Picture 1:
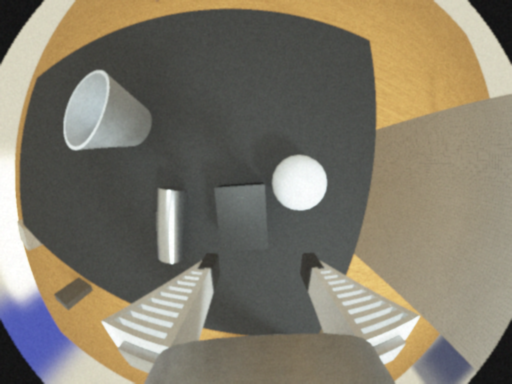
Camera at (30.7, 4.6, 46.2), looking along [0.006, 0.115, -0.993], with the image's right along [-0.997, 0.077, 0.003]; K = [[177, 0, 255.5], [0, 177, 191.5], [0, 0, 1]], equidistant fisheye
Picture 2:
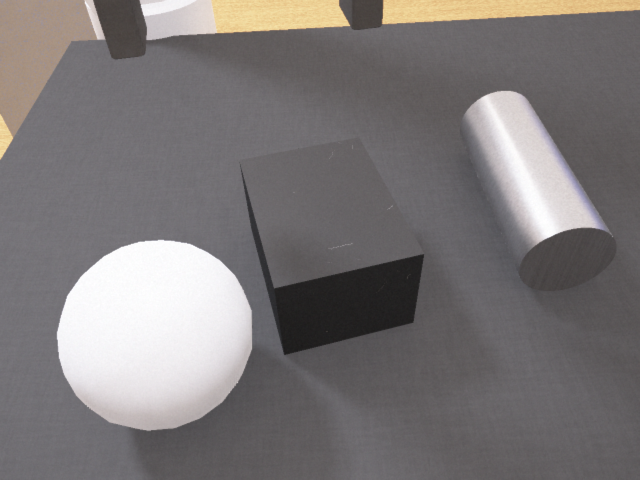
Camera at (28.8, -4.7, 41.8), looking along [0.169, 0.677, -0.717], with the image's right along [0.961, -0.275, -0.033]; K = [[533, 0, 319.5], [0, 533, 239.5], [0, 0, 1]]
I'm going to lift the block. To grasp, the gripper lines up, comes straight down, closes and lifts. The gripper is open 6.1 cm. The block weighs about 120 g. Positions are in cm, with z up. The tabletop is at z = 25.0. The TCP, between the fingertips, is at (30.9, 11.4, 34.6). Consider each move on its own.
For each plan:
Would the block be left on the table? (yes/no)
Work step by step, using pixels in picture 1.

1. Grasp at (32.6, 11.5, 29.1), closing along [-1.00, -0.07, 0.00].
Open fingertips: (214, 244) and (271, 236)
Their height above the table: 4.1 cm
Way in: clear.
Between the pads: nothing. They close 0.2 cm short of it.
Answer: yes

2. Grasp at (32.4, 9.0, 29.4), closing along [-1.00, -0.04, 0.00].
Open fingertips: (211, 221) and (272, 214)
Their height above the table: 4.4 cm
Way in: clear.
Between the pads: nothing. They close 0.5 cm short of it.
Answer: yes

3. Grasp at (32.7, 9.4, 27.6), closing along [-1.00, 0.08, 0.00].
Open fingertips: (213, 217) and (269, 218)
Their height above the table: 2.6 cm
Way in: clear.
The fingers overlap it by 1.2 cm from their tips.
Width at the pads: 5.0 cm
Once gripped, the pads press on it head-on.
Weight: about 120 g
Center of mass: (243, 215), 0.2 cm horizontally from the middle of where it's gripped
The pads can hold that.
Answer: no

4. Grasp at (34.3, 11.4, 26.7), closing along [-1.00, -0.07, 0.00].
Open fingertips: (205, 235) and (255, 229)
Their height above the table: 1.7 cm
Way in: a finger hits the block at (257, 243).
Answer: yes

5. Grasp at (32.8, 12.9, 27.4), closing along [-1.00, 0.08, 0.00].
Open fingertips: (217, 245) and (269, 246)
Their height above the table: 2.4 cm
Way in: clear.
The fingers overlap it by 1.4 cm from their tips.
Width at the pads: 4.9 cm
Once gripped, the pads press on it head-on.
Weight: about 120 g
Center of mass: (243, 215), 3.3 cm horizontally from the middle of where it's gripped
The pads can hold that.
Answer: no

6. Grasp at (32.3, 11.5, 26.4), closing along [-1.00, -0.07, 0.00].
Open fingertips: (221, 235) and (272, 228)
Their height above the table: 1.4 cm
Way in: clear.
The fingers overlap it by 2.4 cm from their tips.
Width at the pads: 5.0 cm
Once gripped, the pads press on it head-on.
Weight: about 120 g
Center of mass: (243, 215), 2.2 cm horizontally from the middle of where it's gripped
The pads can hold that.
Answer: no

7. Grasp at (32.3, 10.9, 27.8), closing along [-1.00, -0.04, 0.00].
Open fingertips: (218, 233) and (273, 228)
Their height above the table: 2.8 cm
Way in: clear.
The fingers overlap it by 1.0 cm from their tips.
Width at the pads: 4.9 cm
Once gripped, the pads press on it head-on.
Weight: about 120 g
Center of mass: (243, 215), 1.6 cm horizontally from the middle of where it's gripped
The pads can hold that.
Answer: no

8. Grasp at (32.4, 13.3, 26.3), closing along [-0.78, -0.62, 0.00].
Open fingertips: (230, 259) and (266, 229)
Their height above the table: 1.3 cm
Way in: a finger hits the block at (266, 226).
Answer: yes
